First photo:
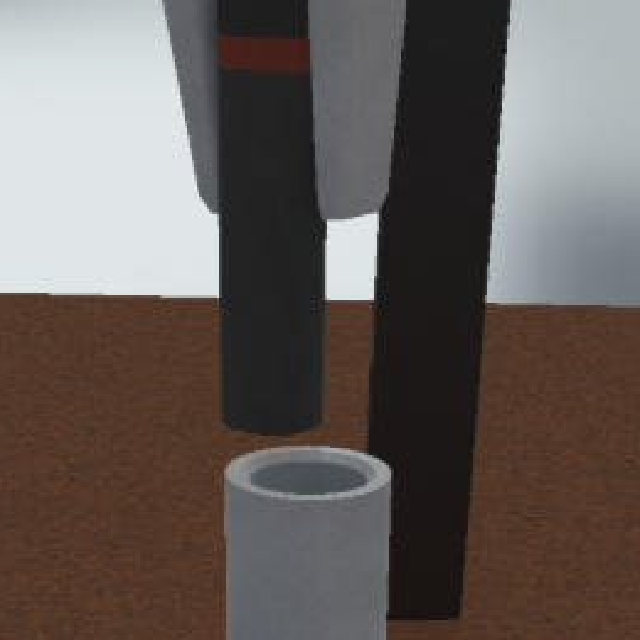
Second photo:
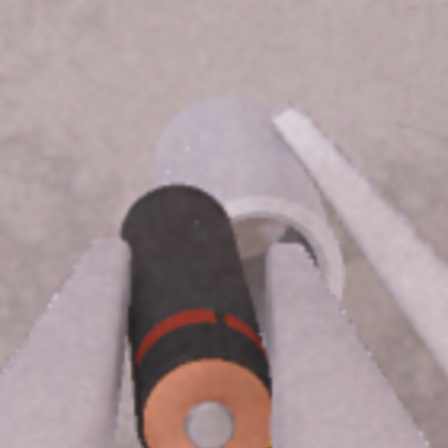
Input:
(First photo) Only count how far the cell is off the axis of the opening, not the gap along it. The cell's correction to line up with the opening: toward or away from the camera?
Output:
Toward
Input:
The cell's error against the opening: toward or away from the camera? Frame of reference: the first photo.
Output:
Away
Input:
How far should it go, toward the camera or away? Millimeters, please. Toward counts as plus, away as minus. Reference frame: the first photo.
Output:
+8.5 mm
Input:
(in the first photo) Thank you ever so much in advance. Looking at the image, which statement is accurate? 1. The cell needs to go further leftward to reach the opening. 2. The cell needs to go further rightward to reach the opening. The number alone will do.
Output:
2
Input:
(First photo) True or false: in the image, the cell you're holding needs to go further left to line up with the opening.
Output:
False
